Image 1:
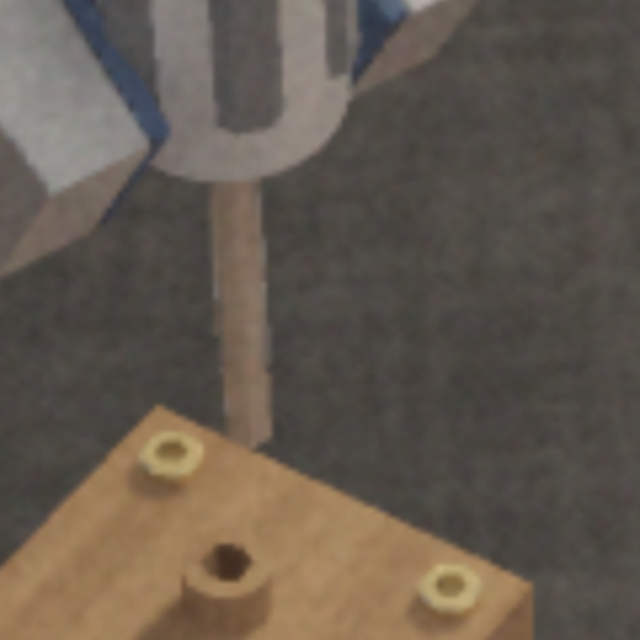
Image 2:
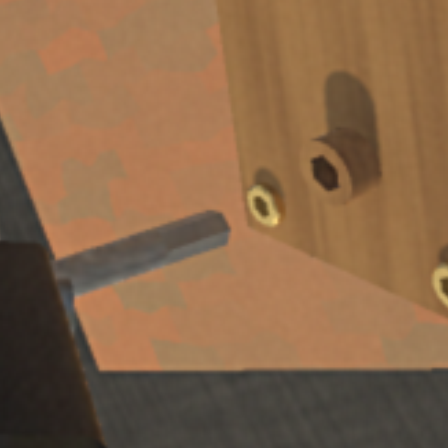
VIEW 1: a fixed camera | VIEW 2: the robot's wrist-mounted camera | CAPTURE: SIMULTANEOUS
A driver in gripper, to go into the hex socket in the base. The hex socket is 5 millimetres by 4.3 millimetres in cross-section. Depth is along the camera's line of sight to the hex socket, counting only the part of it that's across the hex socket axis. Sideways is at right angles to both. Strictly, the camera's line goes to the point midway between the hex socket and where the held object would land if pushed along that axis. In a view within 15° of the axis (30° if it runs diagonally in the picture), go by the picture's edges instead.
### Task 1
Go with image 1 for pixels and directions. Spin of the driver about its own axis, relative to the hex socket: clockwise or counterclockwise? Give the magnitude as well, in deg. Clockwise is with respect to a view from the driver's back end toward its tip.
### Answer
20° clockwise

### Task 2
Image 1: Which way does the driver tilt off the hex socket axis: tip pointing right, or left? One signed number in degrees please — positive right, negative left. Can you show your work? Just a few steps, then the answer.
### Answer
Tip at (248, 431)
50 mm back along its center line: (224, 53)
If it were straight, that would be at (235, 21)
The difference has a component of 12.0 px left
At about 11.93 px/mm, that's 12.0 / 11.93 = 1.0 mm
Its back end leans asin(1.0 / 50) = 1° that way, so its tip points right
So: 1

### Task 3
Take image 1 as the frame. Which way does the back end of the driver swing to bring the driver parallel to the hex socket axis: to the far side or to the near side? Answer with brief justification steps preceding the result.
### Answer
If it were straight, the driver would be seen about 44° from end-on
It's seen about 39° from end-on
Its back end leans 44 - 39 = 5° to the near side, so its tip points to the far side
So: far side
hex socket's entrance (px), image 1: (226, 562)
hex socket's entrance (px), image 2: (324, 173)
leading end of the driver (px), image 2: (220, 226)
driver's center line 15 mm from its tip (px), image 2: (123, 259)
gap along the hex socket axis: 16.6 mm
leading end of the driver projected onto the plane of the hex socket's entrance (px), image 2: (316, 182)
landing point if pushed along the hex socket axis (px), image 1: (253, 558)
